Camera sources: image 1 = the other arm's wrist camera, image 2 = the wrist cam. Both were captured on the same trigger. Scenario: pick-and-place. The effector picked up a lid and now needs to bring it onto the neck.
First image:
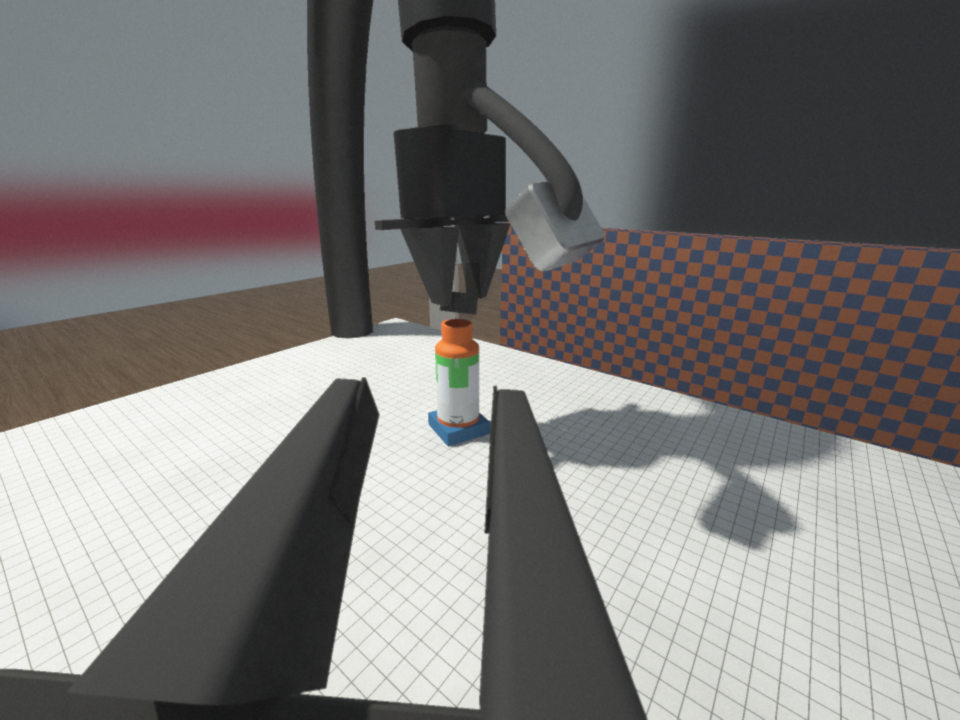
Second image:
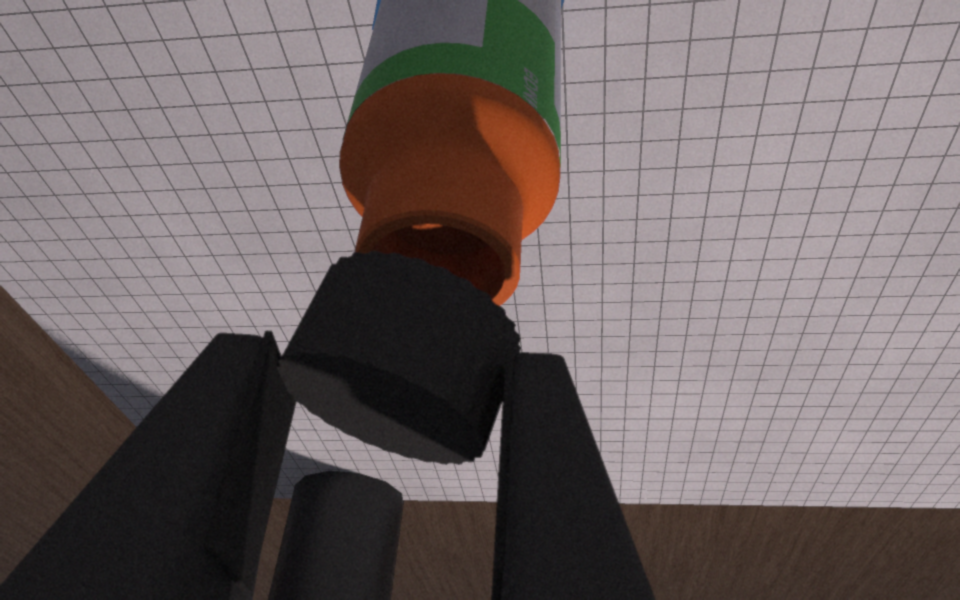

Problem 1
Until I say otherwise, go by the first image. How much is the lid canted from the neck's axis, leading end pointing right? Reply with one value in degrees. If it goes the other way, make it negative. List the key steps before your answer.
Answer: Leading end at (457, 312)
10 mm back along its center line: (459, 299)
If it were straight, that would be at (457, 299)
The difference has a component of 1.5 px right
At about 1.29 px/mm, that's 1.5 / 1.29 = 1.2 mm
Its tail end leans asin(1.2 / 10) = 7° that way, so its leading end points left
Answer: -7
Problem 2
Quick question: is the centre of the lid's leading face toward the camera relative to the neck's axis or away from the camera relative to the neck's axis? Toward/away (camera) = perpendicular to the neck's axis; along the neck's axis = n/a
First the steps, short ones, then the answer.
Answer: The first image: leading end at (457, 312), neck at (456, 322)
The second image: leading end at (422, 317), neck at (436, 272)
Let g be the gap along the axis, d the offset away from the first image's camera, and s the offset to the right in the first image
s ≈ 0.8 mm
In the first image it looks 8.1 mm out along the axis: 0.96 g + 0.29 d = 8.1
In the second image it looks -1.1 mm across the axis (right is positive): -0.57 d - 0.82 s = -1.1
Solving: g = 8.2 mm, d = 0.8 mm
Answer: away
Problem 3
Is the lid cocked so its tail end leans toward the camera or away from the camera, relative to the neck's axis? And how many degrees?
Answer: away, 15°
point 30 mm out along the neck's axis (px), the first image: (456, 285)
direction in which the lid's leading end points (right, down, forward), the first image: [-0.11, 0.99, 0.12]
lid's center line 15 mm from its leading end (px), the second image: (380, 411)
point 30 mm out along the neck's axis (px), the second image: (411, 460)
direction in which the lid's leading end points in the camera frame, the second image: [0.32, -0.80, 0.50]
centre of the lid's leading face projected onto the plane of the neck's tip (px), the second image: (428, 272)
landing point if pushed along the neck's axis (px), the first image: (458, 322)
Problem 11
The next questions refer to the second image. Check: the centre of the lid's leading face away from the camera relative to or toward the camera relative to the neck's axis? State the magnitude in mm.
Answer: away, 0.2 mm
